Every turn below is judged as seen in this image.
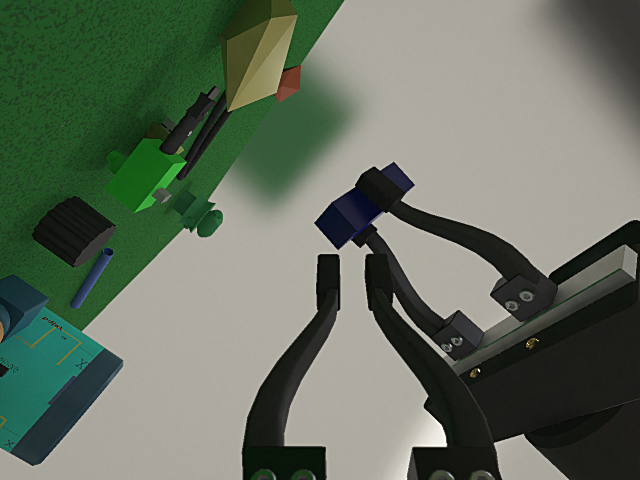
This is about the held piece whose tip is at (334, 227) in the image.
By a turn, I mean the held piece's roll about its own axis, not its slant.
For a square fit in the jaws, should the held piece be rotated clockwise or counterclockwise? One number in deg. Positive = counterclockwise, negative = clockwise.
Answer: 8
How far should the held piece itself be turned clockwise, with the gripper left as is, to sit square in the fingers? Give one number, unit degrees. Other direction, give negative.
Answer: -8
